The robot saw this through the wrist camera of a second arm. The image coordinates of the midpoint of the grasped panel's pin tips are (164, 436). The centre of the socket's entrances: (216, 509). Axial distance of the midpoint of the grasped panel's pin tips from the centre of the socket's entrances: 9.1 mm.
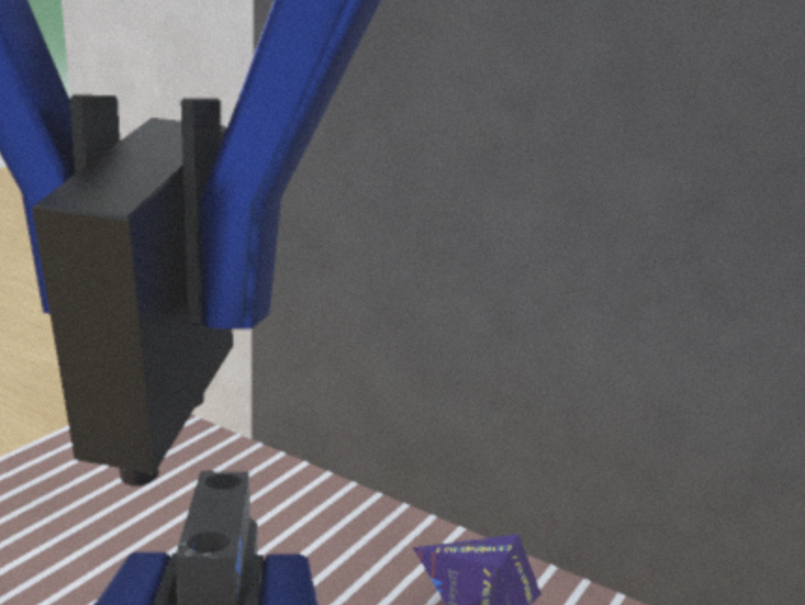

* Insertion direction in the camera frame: [-0.02, 0.93, 0.36]
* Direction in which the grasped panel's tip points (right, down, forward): [-0.04, 0.81, 0.59]
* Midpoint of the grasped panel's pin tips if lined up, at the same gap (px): (215, 462)
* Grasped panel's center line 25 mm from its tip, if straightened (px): (159, 303)
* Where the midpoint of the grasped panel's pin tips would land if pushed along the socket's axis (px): (166, 481)
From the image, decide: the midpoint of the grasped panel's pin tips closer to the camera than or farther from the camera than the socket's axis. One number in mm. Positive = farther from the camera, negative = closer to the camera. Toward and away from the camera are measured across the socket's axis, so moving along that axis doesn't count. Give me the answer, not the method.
12.7
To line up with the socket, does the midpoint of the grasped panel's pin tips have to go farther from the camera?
No
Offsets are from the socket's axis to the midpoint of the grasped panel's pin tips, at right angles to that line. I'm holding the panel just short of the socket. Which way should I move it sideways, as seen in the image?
Right.
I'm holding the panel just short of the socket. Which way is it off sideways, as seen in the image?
Left.
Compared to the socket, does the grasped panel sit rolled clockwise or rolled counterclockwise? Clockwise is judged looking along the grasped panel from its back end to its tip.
Clockwise
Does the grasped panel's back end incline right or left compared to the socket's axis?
Left
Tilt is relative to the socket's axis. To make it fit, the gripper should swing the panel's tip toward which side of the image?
Left
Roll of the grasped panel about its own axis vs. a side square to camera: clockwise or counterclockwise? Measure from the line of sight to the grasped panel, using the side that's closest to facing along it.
Clockwise
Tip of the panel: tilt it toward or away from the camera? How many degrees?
Toward, 15°
